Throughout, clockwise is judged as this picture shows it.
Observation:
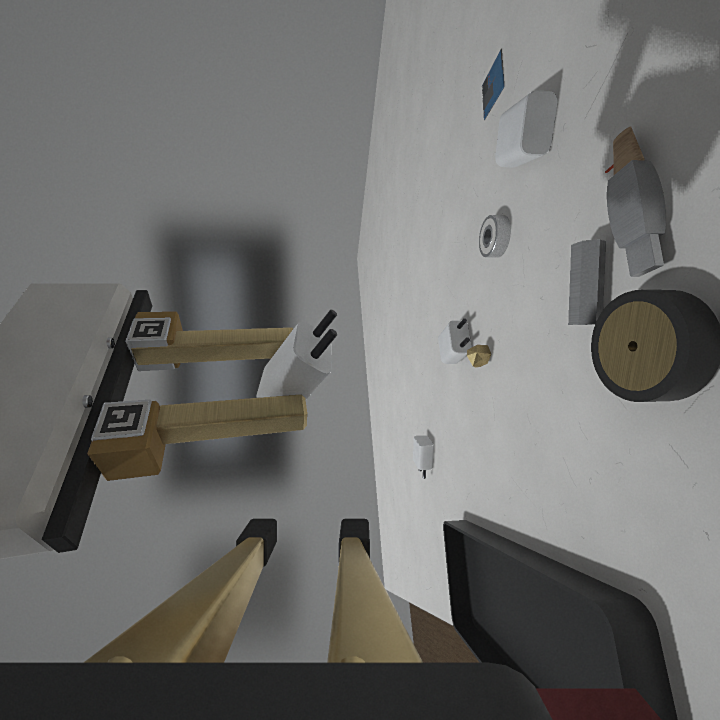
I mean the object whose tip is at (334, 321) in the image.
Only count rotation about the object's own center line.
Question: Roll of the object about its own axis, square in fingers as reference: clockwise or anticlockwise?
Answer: clockwise
